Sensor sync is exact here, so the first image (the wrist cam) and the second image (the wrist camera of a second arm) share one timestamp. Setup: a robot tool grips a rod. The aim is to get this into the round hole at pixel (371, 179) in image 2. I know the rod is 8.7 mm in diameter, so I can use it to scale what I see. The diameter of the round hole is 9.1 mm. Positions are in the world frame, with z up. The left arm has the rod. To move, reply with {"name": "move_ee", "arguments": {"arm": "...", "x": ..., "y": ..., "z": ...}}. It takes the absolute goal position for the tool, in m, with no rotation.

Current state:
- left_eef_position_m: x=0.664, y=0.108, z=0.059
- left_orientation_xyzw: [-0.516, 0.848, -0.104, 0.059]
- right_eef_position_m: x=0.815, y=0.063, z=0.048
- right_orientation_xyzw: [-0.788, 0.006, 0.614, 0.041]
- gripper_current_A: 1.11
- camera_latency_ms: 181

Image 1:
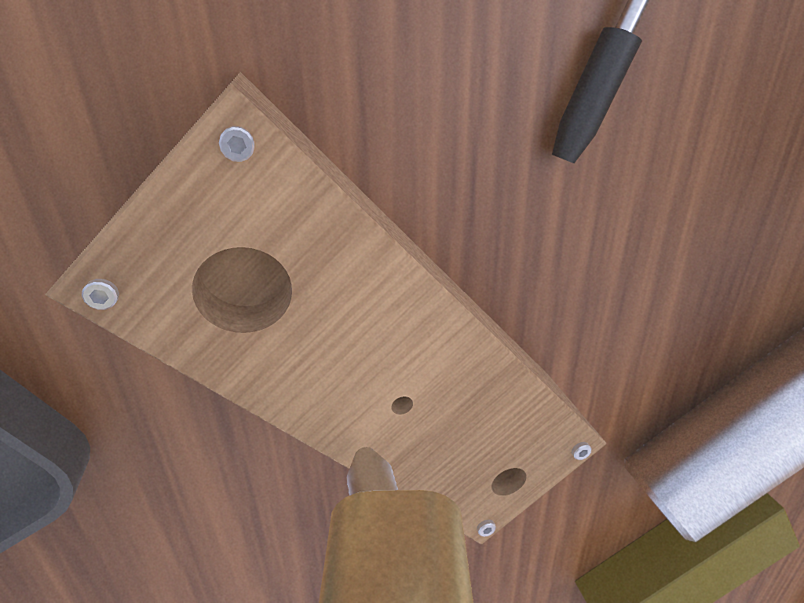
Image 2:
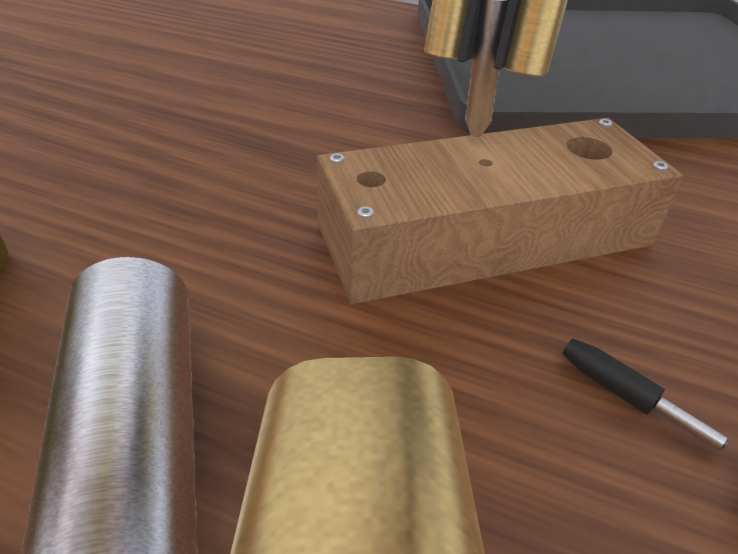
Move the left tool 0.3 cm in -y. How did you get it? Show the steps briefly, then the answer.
Now at x=0.664, y=0.108, z=0.059
Move by x=0.000, y=-0.003, z=0.000
x: 0.664 + 0.000 = 0.664
y: 0.108 - 0.003 = 0.105
z: 0.059 + 0.000 = 0.059
=> {"name": "move_ee", "arguments": {"arm": "left", "x": 0.664, "y": 0.105, "z": 0.059}}
